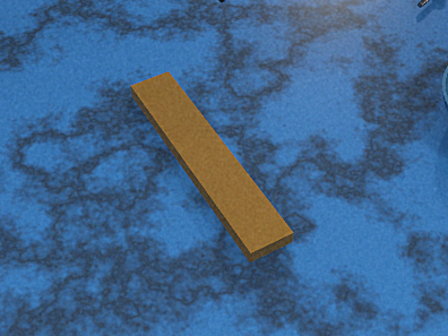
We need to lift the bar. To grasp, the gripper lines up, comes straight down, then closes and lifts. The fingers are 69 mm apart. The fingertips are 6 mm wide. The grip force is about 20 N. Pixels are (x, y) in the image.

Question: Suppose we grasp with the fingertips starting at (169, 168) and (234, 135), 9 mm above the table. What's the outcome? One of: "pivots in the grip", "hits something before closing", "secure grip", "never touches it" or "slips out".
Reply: secure grip
